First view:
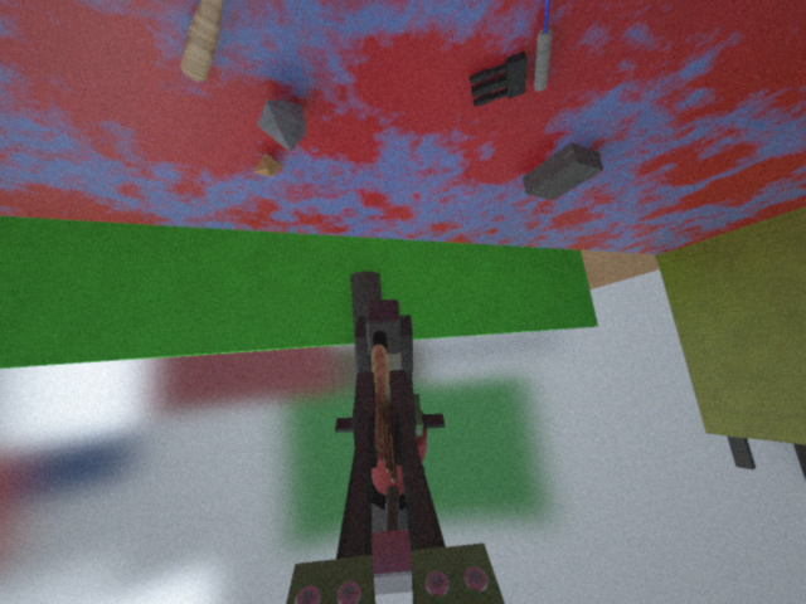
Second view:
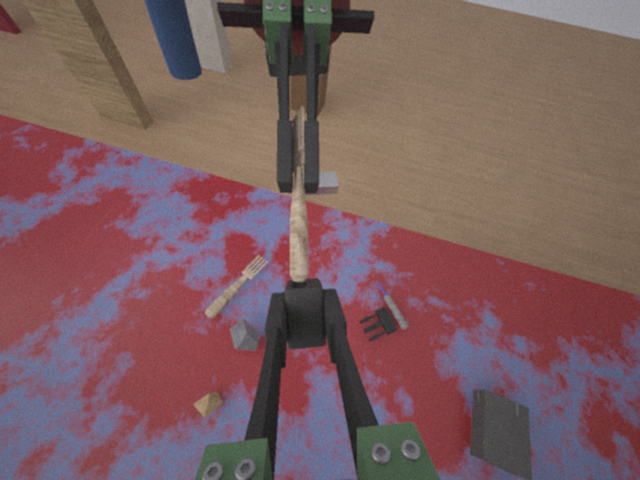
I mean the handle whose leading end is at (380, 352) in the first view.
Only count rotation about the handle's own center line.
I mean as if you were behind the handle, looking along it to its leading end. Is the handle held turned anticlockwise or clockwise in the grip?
anticlockwise
